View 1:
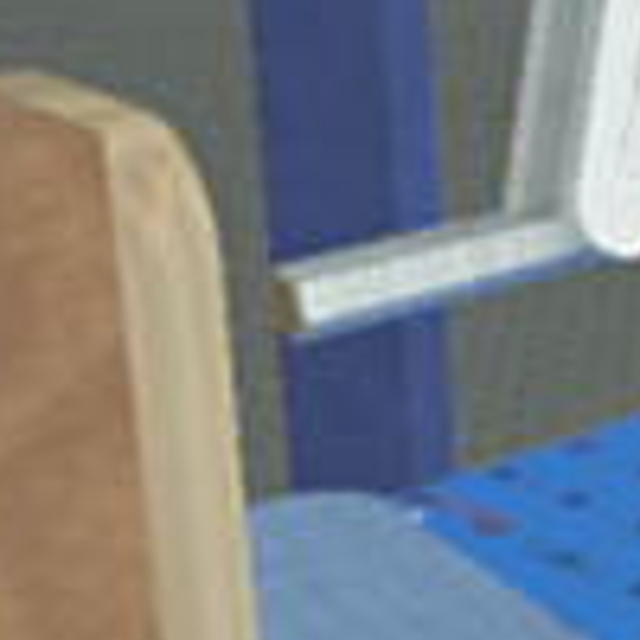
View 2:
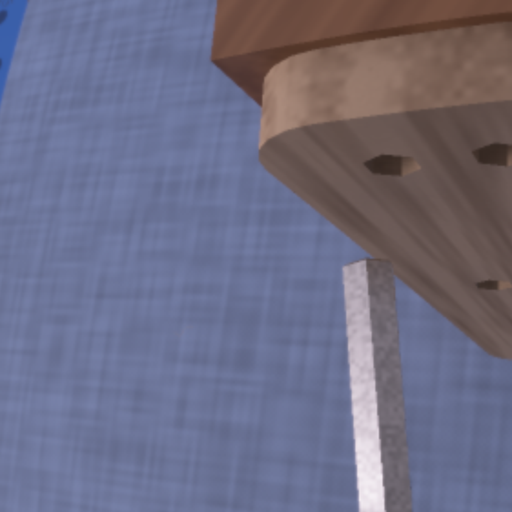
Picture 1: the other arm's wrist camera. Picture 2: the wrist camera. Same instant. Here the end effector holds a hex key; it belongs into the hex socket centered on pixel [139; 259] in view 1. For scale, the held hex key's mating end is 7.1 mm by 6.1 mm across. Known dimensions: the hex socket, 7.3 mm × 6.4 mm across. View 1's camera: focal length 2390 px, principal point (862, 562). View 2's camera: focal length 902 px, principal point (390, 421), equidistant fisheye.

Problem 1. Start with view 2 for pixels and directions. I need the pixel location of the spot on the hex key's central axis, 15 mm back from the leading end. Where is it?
(377, 382)
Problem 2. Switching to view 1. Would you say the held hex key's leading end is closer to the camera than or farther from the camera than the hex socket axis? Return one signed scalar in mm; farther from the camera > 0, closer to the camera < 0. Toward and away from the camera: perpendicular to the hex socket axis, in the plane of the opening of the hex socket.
-2.9
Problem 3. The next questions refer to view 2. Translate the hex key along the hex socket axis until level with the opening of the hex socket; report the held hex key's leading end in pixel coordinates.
(370, 184)
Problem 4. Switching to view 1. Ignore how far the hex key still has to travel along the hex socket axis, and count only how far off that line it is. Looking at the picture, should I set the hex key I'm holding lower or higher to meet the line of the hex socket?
higher
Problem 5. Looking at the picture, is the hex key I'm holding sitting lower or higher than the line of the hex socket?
lower
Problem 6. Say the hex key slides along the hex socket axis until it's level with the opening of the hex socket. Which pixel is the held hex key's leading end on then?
(170, 329)
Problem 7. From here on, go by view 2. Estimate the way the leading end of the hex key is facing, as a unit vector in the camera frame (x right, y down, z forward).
[-0.08, -0.98, 0.15]
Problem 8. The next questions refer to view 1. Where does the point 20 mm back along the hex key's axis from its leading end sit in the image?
(455, 261)
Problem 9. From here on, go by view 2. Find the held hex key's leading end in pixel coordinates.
(368, 265)
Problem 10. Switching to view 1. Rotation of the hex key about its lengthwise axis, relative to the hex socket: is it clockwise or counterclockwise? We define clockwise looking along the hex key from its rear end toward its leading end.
Clockwise
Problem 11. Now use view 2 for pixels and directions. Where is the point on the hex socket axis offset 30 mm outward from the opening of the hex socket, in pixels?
(386, 409)
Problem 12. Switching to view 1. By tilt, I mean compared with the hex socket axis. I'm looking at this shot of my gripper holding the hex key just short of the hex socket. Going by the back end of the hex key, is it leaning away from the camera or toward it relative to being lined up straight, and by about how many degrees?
Away from the camera, 5.7°
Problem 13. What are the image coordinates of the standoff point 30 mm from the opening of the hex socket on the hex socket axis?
(430, 205)
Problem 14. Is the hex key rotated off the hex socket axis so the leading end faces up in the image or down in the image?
Down
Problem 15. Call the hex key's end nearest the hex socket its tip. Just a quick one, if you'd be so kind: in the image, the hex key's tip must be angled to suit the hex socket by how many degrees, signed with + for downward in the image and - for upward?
-2.4°
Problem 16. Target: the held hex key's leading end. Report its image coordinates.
(282, 306)
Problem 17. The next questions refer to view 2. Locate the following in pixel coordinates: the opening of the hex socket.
(392, 165)
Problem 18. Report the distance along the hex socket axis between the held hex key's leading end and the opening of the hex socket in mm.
11.0 mm
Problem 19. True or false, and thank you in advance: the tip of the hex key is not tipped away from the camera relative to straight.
False
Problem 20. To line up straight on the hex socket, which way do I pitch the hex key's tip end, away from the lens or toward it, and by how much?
Toward the lens, 2.6°
